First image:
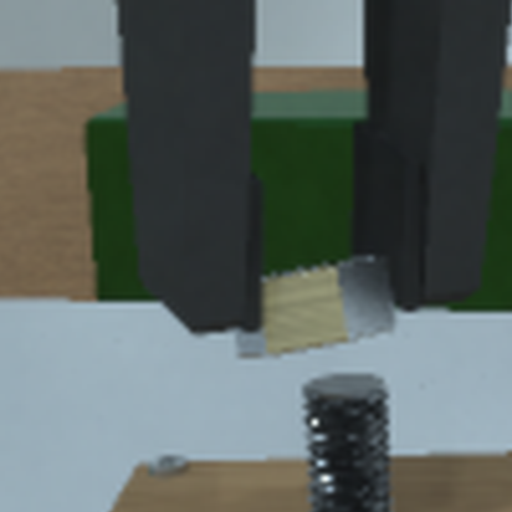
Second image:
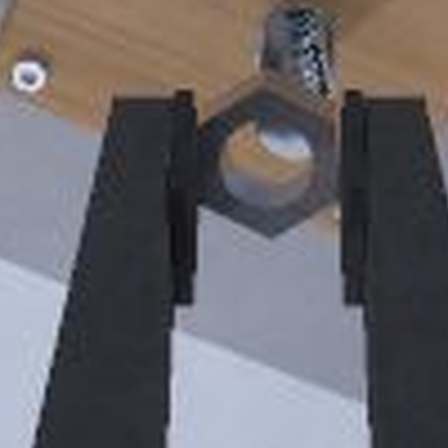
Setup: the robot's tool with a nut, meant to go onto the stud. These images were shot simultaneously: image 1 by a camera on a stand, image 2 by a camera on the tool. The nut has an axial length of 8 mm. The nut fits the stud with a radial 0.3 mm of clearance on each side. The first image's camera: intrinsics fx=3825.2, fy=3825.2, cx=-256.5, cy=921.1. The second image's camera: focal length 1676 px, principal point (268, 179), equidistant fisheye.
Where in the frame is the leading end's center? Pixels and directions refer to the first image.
(318, 344)

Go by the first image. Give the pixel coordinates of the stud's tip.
(344, 383)

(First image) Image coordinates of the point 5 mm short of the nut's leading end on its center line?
(310, 301)

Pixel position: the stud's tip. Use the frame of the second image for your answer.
(294, 127)

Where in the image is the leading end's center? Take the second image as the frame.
(272, 140)

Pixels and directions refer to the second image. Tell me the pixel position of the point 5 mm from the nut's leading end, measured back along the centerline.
(269, 154)

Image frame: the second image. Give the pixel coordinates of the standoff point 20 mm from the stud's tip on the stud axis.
(292, 221)

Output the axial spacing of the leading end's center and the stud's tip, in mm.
5

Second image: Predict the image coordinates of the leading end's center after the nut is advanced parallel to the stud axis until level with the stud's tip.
(273, 119)

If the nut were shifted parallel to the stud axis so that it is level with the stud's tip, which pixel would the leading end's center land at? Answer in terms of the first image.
(320, 384)

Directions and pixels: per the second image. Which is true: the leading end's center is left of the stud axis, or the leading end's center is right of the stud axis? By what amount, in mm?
3 mm left

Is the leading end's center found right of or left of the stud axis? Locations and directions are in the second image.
Left

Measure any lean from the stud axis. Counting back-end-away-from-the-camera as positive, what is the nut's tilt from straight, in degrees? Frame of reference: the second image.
-13 degrees

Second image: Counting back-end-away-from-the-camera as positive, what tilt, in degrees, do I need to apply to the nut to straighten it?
13 degrees

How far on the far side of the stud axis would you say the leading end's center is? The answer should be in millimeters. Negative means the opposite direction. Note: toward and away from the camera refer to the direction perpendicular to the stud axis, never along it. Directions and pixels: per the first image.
0

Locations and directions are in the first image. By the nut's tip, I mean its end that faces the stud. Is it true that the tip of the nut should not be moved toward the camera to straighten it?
Yes
